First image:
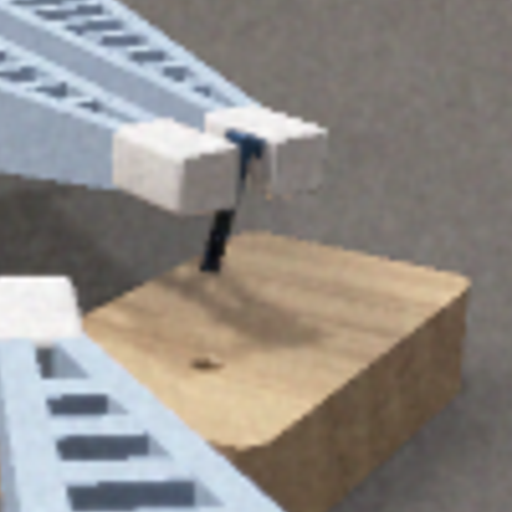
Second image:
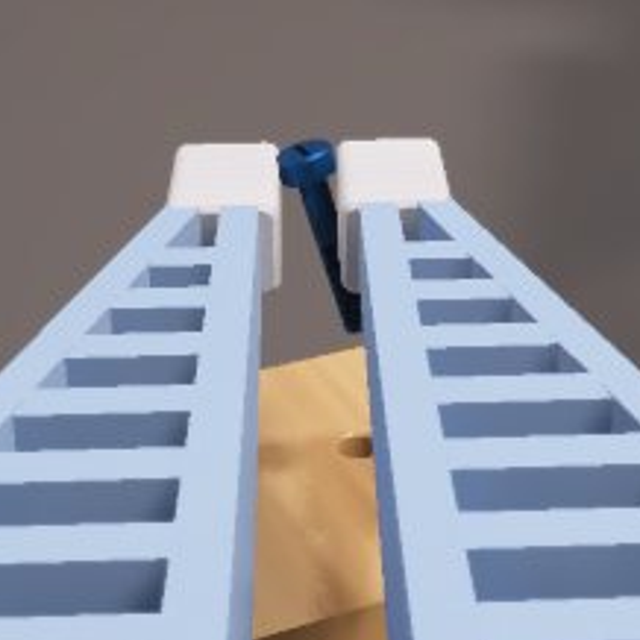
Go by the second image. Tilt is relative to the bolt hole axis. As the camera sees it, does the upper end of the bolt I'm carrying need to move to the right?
Yes

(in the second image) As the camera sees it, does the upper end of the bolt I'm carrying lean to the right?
No

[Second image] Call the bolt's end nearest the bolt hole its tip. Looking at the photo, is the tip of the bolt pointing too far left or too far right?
It's pointing too far right.
